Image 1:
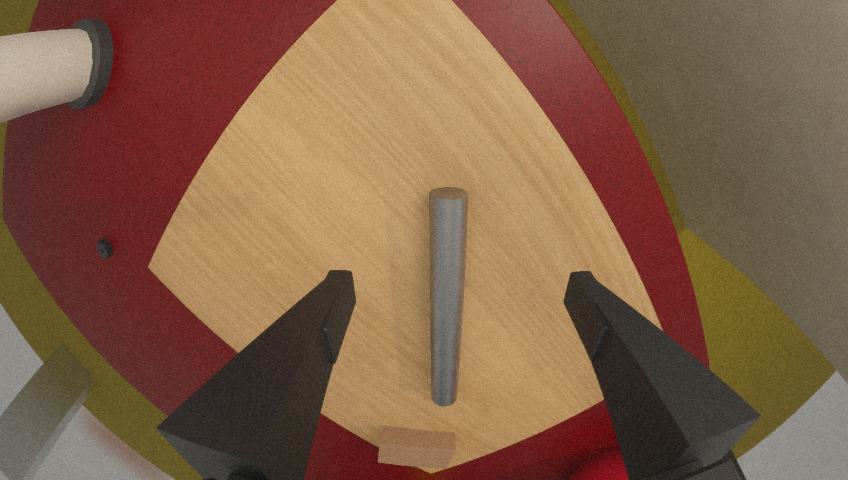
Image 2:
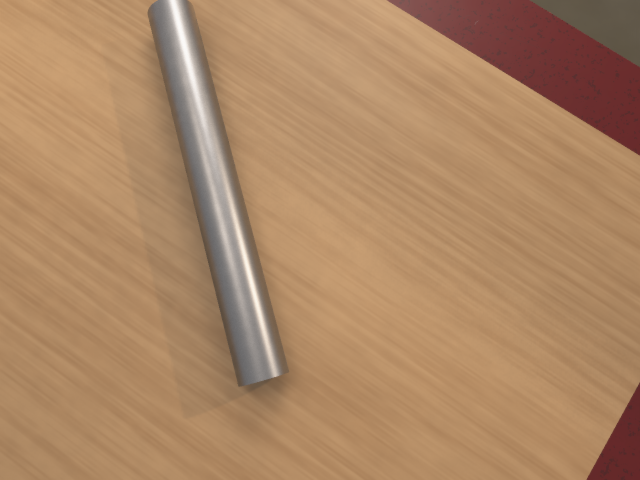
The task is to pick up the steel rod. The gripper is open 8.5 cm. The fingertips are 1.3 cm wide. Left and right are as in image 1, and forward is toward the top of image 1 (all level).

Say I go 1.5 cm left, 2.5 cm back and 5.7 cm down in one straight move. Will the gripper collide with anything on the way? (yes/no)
no
